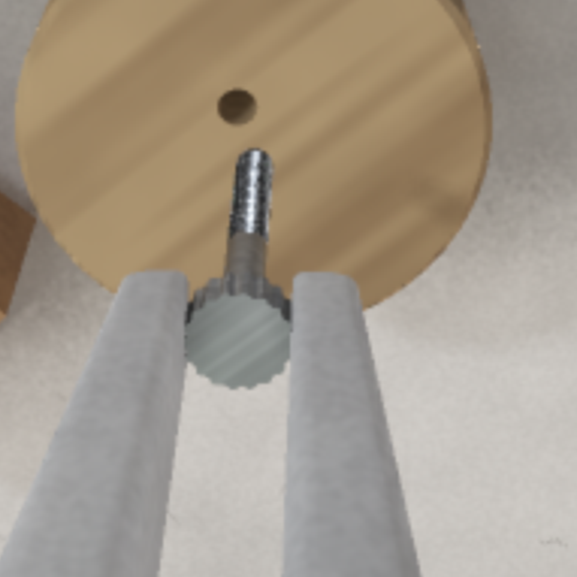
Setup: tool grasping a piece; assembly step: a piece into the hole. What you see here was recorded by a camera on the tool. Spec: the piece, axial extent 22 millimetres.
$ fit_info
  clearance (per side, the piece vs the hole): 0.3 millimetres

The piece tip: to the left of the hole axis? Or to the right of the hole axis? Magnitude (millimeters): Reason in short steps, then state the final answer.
Tip at [254, 163], hole at [237, 107]
Gap along the axis ≈ 13.3 mm
Pushed straight in, it lands at [257, 86]
Its miss has a component of 19.0 px to the right
Scale that way ≈ 11.24 px/mm
Offset = 19.0 / 11.24 = 1.7 mm
Final answer: right, 1.7 mm
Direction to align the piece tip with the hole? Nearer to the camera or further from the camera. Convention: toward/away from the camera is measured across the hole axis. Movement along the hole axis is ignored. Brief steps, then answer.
Tip at [254, 163], hole at [237, 107]
Gap along the axis ≈ 13.3 mm
Pushed straight in, it lands at [257, 86]
Its miss has a component of 21.7 px nearer to the camera
Scale that way ≈ 10.15 px/mm
Offset = 21.7 / 10.15 = 2.1 mm
Final answer: further
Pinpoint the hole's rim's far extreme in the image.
[236, 125]
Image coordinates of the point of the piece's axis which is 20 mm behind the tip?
[240, 322]
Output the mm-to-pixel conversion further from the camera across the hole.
10.1
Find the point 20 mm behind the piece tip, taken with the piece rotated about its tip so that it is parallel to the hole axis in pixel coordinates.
[249, 323]
